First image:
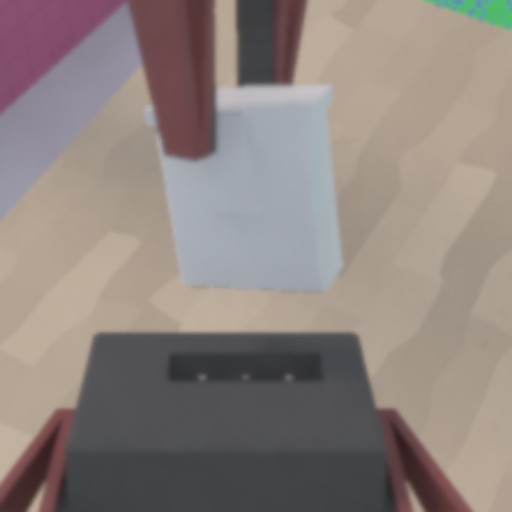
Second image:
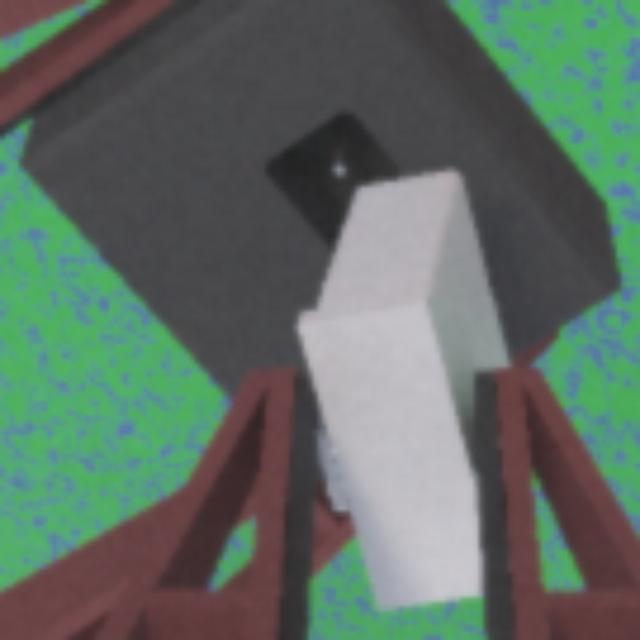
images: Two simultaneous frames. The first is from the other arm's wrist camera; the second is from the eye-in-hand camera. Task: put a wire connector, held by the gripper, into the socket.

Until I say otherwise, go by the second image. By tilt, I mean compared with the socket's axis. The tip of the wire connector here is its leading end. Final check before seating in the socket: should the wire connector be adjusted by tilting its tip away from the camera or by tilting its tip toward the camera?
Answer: It should be adjusted by tilting its tip 4.8° toward the camera.
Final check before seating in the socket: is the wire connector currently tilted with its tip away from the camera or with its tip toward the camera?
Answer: It is tilted with its tip 4.8° away from the camera.
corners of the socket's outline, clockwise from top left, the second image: (259, 166), (348, 106), (502, 293), (415, 349)
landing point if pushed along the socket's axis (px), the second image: (434, 226)
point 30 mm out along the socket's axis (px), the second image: (385, 432)
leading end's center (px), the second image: (438, 299)
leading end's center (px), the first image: (262, 276)
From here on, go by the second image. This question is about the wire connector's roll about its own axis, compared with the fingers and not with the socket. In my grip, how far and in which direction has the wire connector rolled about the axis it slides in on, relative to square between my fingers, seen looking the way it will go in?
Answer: 13.8° counterclockwise
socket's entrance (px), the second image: (382, 230)
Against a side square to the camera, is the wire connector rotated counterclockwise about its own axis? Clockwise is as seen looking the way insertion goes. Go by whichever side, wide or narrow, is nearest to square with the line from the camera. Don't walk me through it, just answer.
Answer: yes
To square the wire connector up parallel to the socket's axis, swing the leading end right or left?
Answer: left
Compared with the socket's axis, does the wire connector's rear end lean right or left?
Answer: left
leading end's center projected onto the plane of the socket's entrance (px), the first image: (261, 355)
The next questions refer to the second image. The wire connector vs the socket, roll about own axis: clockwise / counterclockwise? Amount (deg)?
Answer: 22.1° clockwise
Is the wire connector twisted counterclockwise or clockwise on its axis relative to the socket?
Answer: clockwise
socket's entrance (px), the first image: (245, 366)
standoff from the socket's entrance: 12.0 mm
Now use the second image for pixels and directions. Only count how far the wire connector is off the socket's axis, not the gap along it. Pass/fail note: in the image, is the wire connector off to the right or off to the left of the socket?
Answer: Off to the right
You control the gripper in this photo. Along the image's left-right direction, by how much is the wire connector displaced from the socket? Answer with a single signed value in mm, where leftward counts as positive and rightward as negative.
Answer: -4.3 mm
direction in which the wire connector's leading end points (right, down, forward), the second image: [0.13, -0.36, 0.92]
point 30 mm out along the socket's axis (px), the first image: (247, 157)
